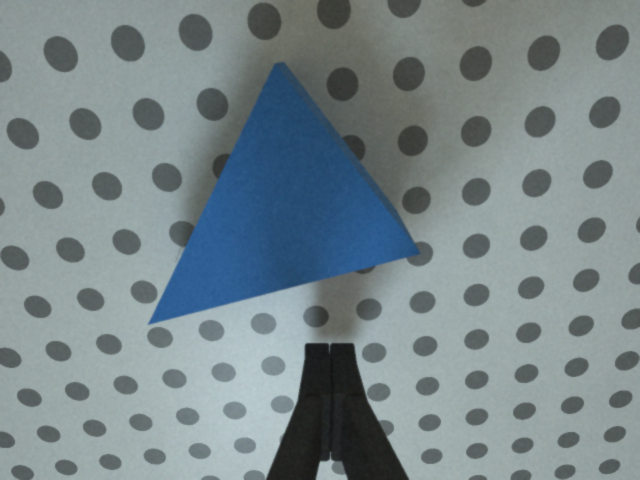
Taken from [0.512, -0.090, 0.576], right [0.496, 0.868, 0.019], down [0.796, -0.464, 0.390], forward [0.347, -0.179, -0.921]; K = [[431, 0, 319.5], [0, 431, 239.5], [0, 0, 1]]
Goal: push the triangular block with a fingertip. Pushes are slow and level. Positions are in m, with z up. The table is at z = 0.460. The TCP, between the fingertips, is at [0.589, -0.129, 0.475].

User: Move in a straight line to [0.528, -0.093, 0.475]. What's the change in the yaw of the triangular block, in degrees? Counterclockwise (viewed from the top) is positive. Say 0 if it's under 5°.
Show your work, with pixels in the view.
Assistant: The push goes from [328, 375] to [332, 130].
In the view, it goes mostly up.
The center of mass is at [282, 203].
The push's line passes right of the center of mass.
Pushing up, right of the center of mass, turns it counterclockwise.
Answer: 55

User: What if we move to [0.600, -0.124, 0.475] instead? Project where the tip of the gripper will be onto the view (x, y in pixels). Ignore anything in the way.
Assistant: [358, 394]

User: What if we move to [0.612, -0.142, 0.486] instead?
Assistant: [327, 473]

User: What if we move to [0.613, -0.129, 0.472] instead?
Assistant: [365, 420]

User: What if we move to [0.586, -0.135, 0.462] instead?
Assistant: [306, 350]

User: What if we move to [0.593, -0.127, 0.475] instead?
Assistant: [339, 382]
